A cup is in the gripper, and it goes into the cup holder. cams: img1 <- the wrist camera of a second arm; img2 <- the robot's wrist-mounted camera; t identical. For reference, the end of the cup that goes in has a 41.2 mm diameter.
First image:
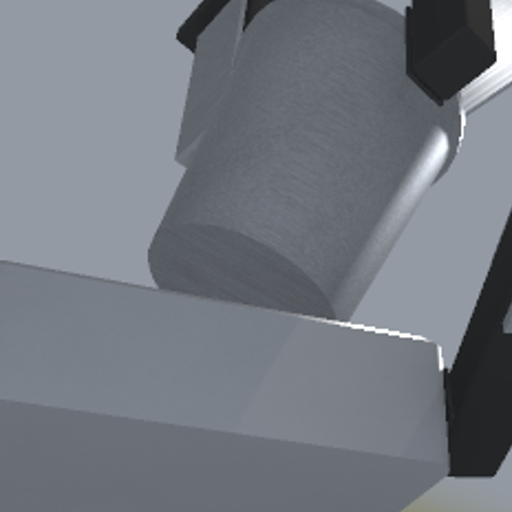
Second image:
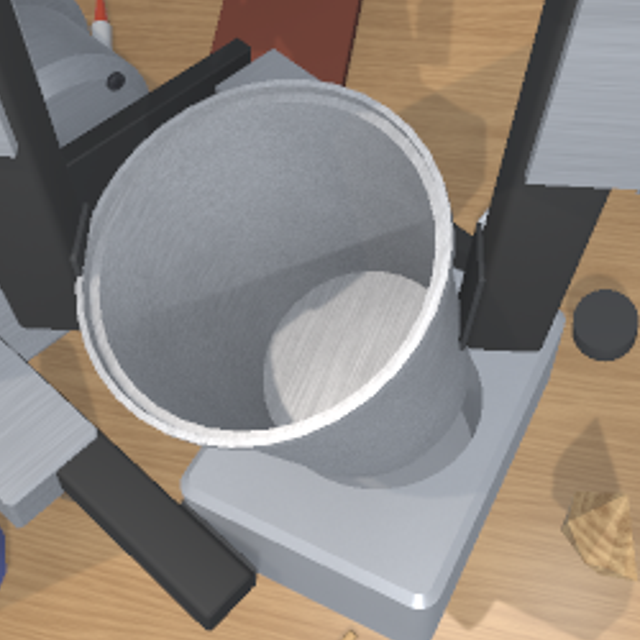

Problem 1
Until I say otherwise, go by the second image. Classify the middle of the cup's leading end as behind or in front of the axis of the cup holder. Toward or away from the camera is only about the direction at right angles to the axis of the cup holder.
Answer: in front
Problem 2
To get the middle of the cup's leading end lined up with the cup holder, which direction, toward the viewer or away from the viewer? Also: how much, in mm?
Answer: 6.4 mm away
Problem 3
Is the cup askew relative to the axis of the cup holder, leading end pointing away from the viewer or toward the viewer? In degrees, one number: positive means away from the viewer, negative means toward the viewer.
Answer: 17
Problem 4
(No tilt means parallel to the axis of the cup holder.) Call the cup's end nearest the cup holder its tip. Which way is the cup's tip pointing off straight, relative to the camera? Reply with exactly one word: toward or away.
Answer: away
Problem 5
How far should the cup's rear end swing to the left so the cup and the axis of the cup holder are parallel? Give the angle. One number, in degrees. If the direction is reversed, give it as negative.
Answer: -15
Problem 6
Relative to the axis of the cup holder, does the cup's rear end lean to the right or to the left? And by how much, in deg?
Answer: 15° left
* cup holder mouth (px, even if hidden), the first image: (201, 373)
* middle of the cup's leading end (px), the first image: (241, 299)
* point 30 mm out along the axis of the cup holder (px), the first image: (210, 243)
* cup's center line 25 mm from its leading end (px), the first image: (290, 208)
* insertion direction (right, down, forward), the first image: [-0.03, 0.91, -0.40]
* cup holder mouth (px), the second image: (375, 392)
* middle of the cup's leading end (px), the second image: (362, 369)
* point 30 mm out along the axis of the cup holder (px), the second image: (377, 304)
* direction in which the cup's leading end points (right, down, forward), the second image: [0.25, 0.35, 0.90]
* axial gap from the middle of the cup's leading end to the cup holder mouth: 18.1 mm
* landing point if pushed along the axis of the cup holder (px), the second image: (362, 418)
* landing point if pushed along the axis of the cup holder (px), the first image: (237, 380)
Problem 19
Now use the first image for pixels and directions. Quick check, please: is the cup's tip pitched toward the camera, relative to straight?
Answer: No
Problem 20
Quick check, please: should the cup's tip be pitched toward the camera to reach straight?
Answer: Yes
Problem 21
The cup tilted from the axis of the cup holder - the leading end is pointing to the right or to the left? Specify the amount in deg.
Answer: 22° left
